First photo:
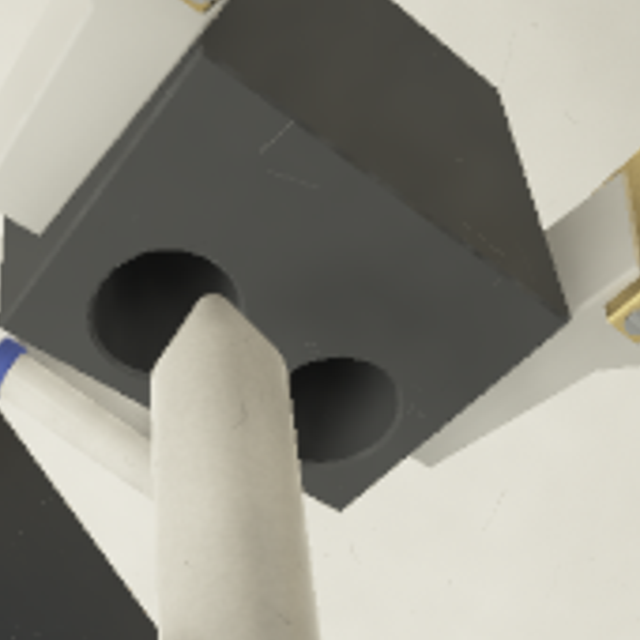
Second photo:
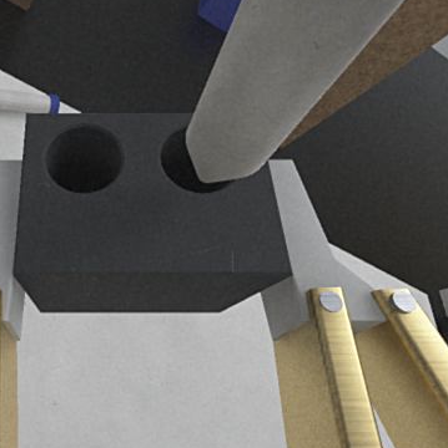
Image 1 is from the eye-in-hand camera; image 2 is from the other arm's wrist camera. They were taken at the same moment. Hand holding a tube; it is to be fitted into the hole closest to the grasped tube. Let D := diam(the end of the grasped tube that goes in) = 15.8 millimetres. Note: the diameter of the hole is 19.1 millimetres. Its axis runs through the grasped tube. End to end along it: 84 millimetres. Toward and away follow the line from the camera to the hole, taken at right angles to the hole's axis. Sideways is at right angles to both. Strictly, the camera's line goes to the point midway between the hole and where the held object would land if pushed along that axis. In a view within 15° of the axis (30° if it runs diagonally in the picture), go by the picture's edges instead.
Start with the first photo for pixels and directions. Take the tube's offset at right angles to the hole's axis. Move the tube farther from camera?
Yes

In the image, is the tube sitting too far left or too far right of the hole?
Right
